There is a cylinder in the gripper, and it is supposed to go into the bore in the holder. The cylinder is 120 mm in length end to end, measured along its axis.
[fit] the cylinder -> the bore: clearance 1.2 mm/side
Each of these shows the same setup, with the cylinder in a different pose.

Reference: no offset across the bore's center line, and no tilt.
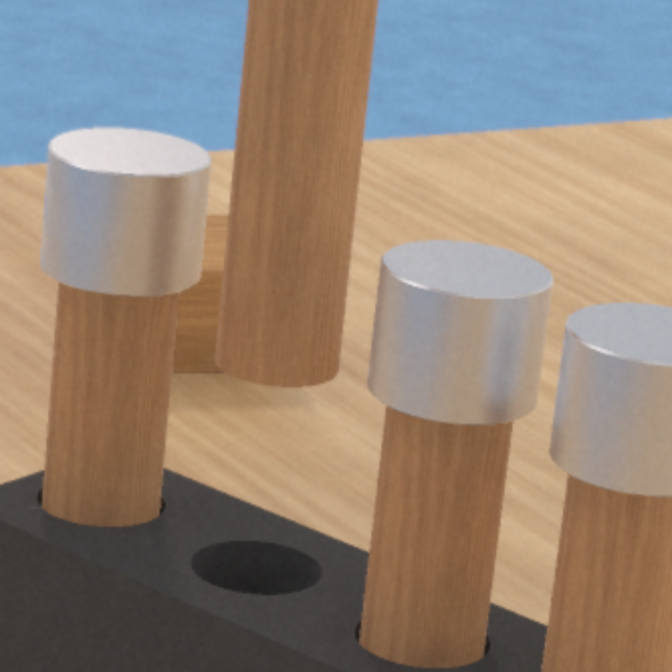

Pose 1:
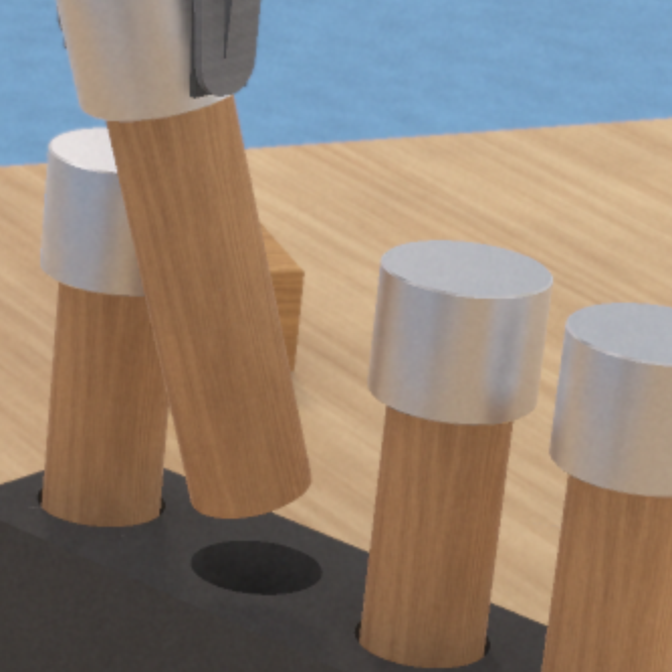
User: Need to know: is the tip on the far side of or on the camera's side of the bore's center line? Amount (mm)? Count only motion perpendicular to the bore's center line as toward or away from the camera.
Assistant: Camera's side, 5 mm

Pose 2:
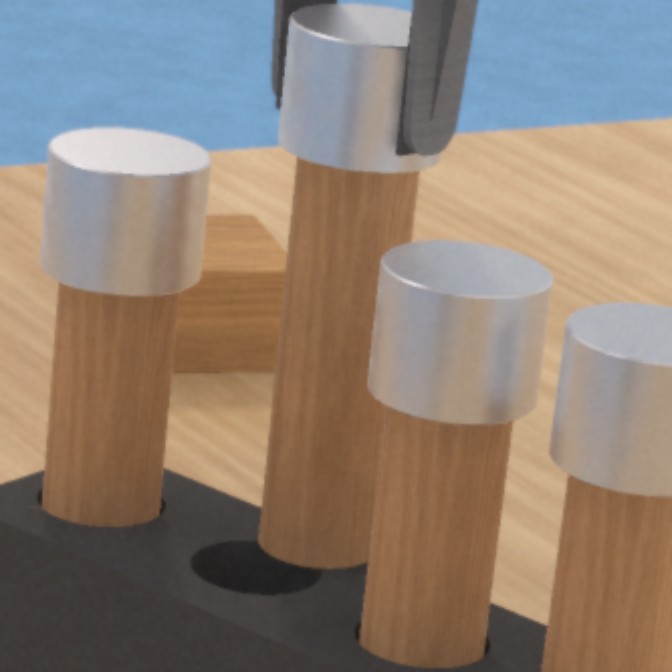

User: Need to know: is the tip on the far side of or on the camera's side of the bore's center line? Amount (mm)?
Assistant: Far side, 15 mm

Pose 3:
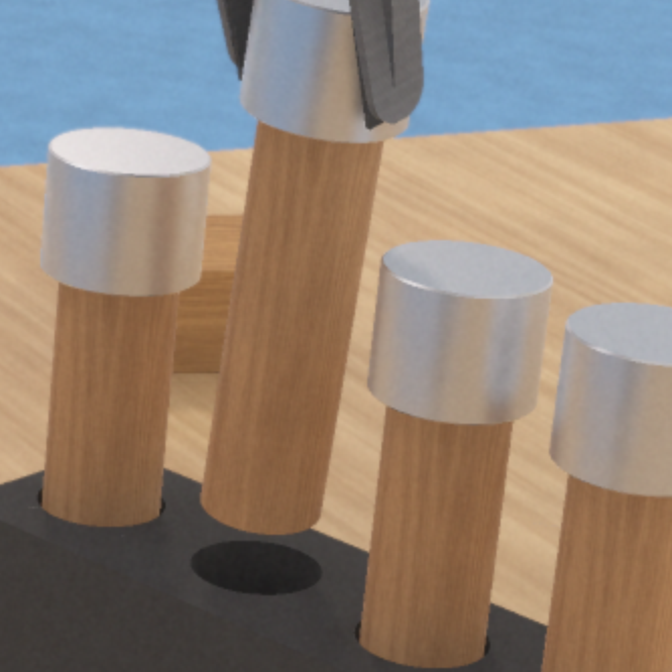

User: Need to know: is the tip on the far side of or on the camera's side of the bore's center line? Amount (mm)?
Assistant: Far side, 2 mm
